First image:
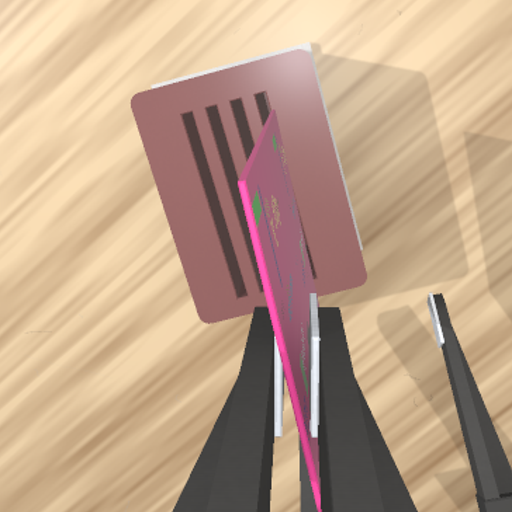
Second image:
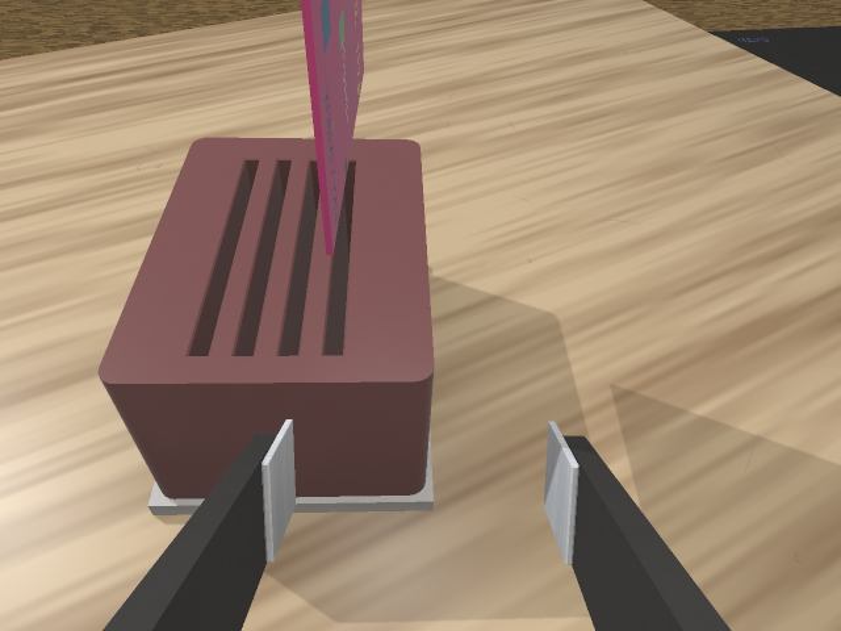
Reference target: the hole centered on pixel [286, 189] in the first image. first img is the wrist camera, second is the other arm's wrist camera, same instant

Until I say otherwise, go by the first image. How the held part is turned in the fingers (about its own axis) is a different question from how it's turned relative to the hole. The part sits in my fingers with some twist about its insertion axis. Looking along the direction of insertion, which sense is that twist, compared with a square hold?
Counterclockwise

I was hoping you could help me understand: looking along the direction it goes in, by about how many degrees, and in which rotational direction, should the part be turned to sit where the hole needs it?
3° counterclockwise

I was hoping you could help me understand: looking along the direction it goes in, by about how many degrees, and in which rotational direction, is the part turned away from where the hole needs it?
3° clockwise

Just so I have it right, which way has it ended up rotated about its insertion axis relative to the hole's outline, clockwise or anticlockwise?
Clockwise

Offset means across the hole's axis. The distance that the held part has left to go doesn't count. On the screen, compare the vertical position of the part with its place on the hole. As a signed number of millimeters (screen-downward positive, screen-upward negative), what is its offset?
+1.8 mm

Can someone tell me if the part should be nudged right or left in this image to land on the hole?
It should be nudged left.
